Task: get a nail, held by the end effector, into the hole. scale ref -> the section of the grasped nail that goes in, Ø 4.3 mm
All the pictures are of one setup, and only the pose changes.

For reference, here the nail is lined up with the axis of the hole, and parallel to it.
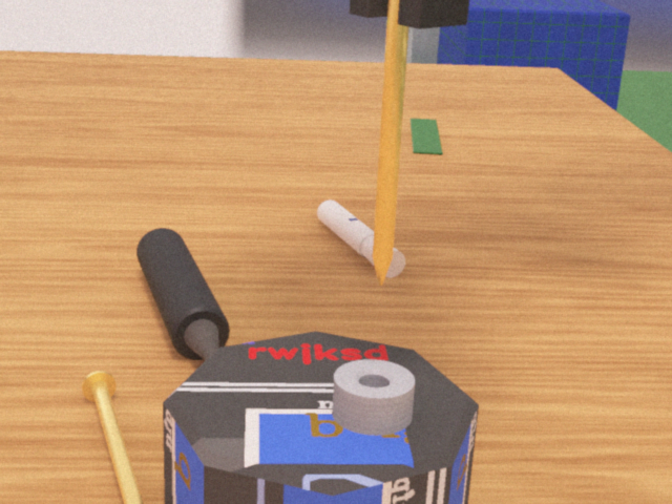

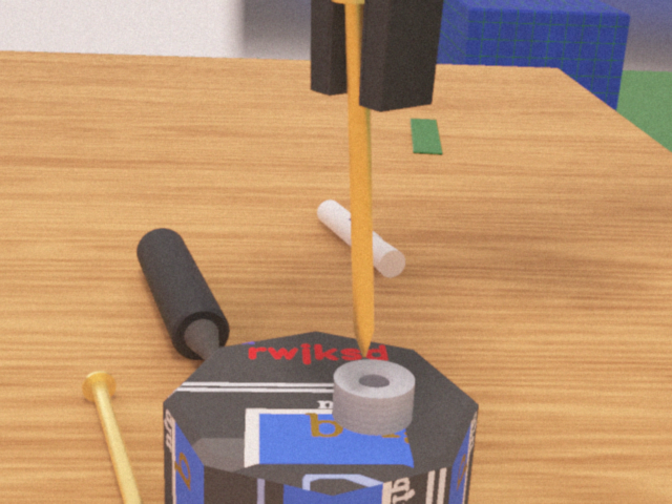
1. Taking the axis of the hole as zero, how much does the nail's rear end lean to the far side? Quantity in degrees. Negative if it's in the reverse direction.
-5
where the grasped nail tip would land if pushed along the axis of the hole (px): (361, 399)
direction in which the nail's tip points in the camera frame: [0.03, 0.89, 0.45]

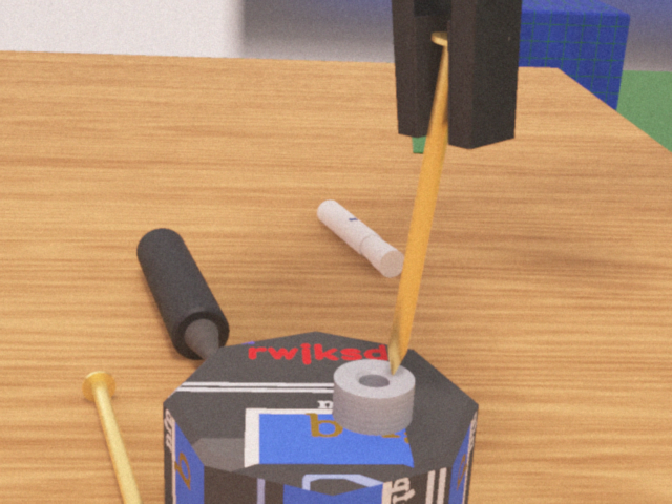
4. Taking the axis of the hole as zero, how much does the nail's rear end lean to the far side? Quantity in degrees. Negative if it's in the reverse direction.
-2
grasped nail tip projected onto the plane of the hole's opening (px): (392, 376)
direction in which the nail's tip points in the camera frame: [-0.14, 0.91, 0.39]

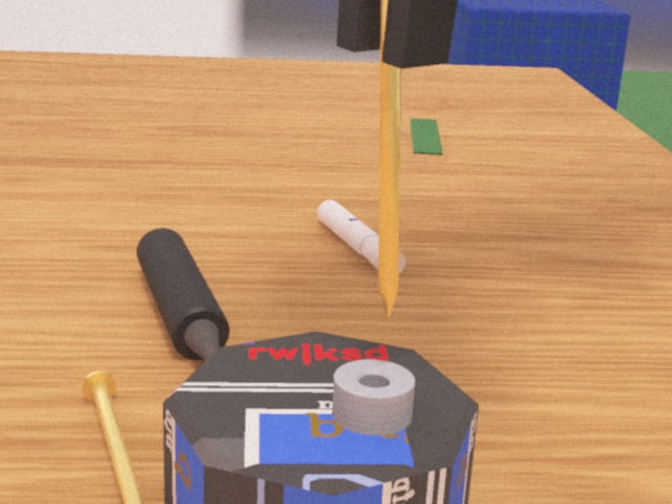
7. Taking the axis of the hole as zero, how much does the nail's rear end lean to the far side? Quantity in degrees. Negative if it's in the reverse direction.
3
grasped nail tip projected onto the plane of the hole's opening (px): (383, 374)
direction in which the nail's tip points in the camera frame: [0.01, 0.95, 0.32]

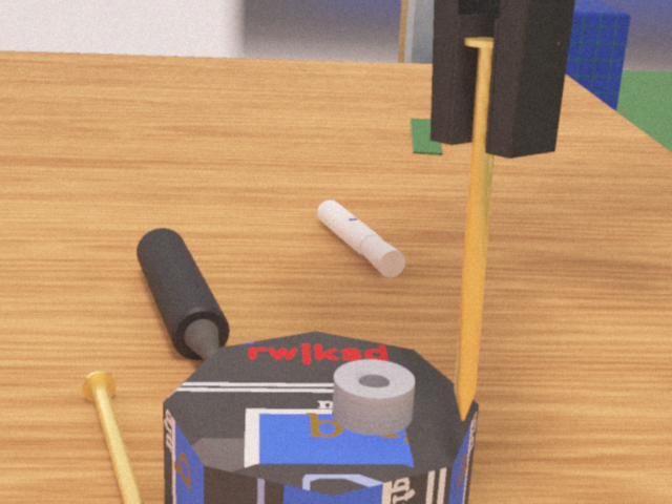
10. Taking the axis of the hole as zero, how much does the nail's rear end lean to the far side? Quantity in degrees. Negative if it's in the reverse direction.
4
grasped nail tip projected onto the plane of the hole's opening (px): (461, 429)
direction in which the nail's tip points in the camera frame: [-0.03, 0.96, 0.29]

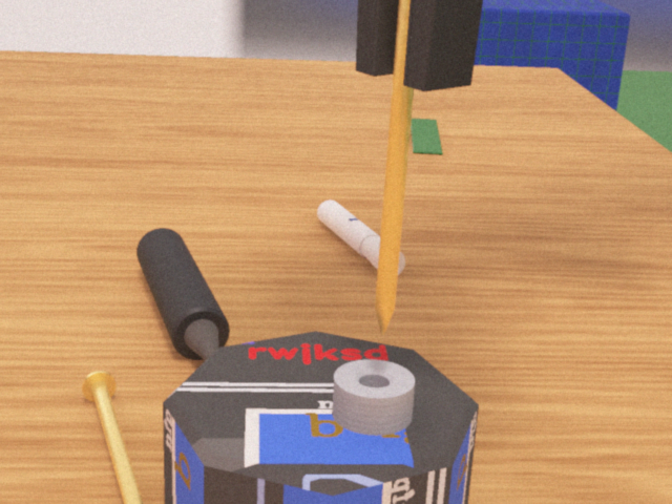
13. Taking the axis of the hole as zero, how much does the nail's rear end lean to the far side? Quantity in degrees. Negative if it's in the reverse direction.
0
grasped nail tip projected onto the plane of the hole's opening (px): (379, 380)
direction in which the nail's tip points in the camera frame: [-0.06, 0.93, 0.37]

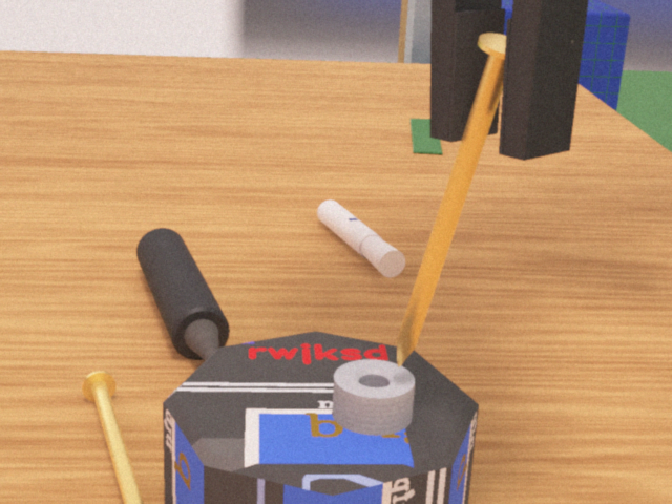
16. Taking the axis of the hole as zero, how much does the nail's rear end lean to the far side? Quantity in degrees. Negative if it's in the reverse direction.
-11
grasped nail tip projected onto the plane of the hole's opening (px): (397, 385)
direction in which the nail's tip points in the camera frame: [-0.22, 0.81, 0.54]

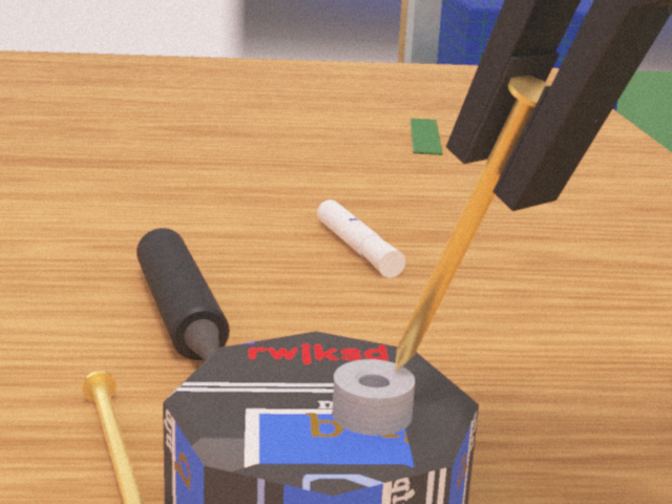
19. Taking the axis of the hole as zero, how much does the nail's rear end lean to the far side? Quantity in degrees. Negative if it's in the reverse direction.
-17
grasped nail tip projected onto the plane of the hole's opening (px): (396, 371)
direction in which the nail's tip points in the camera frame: [-0.29, 0.74, 0.61]
